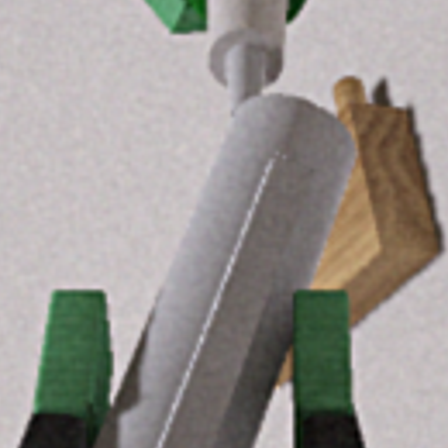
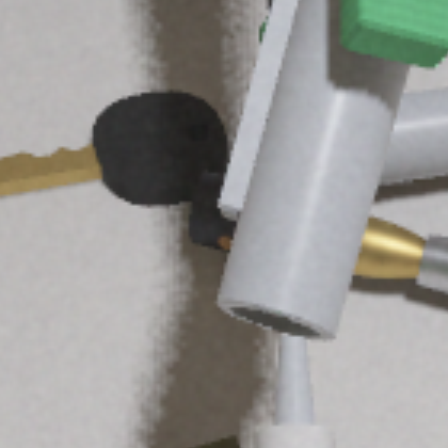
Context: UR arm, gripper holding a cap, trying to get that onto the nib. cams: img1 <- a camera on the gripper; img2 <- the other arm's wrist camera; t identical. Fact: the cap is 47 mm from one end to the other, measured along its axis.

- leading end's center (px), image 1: [293, 138]
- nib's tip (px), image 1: [244, 116]
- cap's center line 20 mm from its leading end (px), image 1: [235, 291]
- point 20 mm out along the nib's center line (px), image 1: [240, 242]
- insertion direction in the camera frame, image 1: [0.00, -0.70, 0.71]
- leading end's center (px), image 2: [275, 322]
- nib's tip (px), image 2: [292, 339]
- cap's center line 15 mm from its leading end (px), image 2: [312, 185]
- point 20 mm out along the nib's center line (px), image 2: [289, 156]
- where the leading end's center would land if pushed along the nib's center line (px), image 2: [276, 355]
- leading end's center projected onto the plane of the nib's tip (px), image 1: [293, 117]
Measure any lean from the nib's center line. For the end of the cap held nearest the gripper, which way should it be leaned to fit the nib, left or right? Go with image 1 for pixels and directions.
right
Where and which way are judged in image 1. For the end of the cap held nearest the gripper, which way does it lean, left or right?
left
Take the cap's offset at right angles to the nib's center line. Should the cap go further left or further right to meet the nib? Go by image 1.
left
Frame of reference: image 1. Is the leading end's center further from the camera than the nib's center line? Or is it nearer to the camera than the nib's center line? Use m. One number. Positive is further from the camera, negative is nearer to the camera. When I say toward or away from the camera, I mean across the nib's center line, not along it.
0.0001
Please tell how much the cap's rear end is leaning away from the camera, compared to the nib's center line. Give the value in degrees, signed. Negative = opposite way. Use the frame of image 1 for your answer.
12
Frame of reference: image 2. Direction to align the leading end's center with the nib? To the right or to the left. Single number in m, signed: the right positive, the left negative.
0.0018
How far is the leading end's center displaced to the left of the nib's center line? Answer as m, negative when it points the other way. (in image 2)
0.0018
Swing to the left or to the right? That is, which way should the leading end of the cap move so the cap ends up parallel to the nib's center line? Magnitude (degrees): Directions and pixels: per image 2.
right, 17°
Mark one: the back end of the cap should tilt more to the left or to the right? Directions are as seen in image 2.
left
